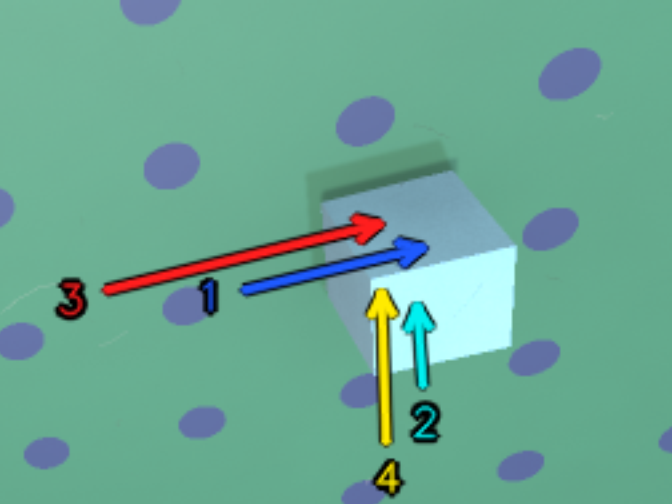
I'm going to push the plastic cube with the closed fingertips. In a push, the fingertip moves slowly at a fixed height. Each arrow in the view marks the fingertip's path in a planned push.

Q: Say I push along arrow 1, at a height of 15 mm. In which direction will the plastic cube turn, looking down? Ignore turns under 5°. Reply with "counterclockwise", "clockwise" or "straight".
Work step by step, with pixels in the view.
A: The push goes from (245, 289) to (421, 248).
In the view, it goes mostly right.
The center of mass is at (413, 272). Projected to the push's height, it's at (419, 281).
The push's line passes above the center of mass.
Pushing right, above the center of mass, turns it clockwise.
Answer: clockwise
